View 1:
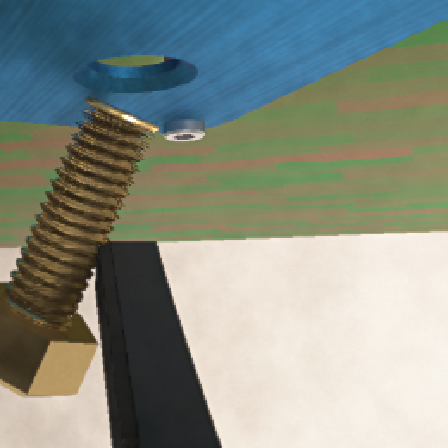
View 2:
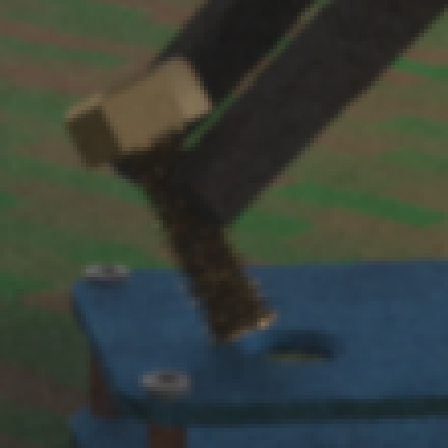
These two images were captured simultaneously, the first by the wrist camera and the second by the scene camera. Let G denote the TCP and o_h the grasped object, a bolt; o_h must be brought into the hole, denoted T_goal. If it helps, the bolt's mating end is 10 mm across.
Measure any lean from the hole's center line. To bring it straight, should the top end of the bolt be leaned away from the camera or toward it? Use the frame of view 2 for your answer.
Lean it 13 degrees toward the camera.
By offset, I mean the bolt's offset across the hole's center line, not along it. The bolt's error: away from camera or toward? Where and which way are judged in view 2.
Toward the camera.
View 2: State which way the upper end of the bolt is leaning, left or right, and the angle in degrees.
Left, 27 degrees
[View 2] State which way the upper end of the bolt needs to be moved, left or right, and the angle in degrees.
Right, 27 degrees
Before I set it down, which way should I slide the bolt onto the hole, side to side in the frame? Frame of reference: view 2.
Right
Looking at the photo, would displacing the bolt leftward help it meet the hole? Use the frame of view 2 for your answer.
No
